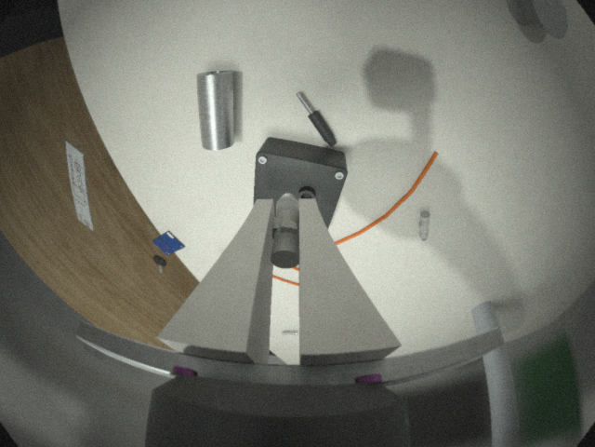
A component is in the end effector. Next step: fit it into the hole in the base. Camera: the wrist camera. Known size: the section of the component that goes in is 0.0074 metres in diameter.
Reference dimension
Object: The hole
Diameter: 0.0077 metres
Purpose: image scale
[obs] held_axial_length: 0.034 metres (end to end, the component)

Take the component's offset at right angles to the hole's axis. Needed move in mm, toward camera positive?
-33 mm
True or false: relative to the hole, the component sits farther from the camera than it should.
False
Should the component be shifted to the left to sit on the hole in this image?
No
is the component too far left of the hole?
yes
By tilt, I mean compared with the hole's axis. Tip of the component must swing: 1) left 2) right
2
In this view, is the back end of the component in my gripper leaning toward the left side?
No
